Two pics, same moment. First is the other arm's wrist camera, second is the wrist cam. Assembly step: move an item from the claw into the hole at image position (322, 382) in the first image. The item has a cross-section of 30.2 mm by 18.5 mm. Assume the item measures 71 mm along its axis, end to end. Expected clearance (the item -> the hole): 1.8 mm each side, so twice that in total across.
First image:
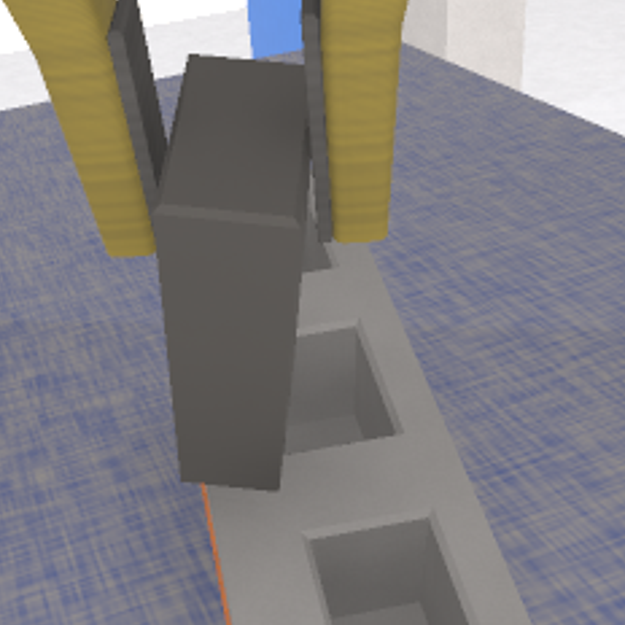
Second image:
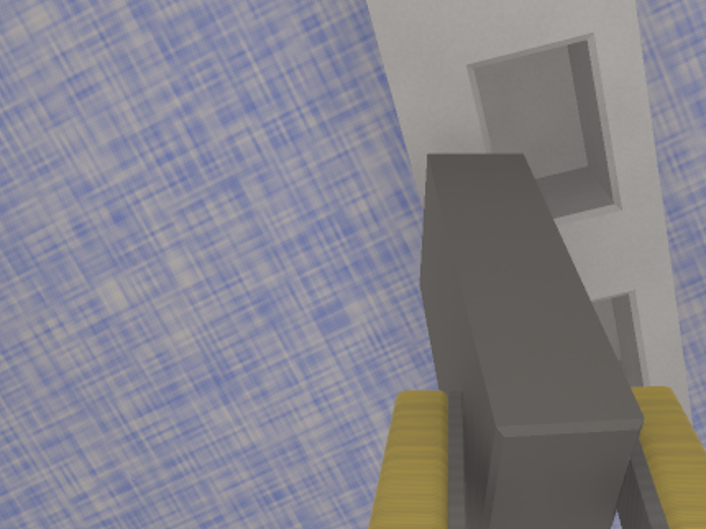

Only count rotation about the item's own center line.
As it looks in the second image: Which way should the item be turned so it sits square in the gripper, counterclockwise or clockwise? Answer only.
Counterclockwise

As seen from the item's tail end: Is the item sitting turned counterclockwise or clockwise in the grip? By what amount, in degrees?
Clockwise, 5.2 degrees

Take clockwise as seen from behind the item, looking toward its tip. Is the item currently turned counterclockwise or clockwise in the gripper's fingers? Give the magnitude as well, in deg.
Clockwise, 5.2 degrees

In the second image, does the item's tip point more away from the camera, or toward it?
Away
